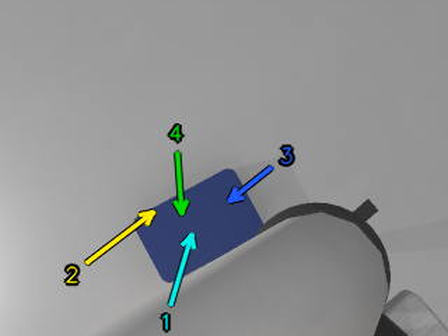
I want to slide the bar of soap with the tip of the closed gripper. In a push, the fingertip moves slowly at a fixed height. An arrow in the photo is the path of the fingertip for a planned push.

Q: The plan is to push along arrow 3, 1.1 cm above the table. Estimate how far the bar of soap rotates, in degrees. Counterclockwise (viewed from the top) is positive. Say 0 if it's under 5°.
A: 0
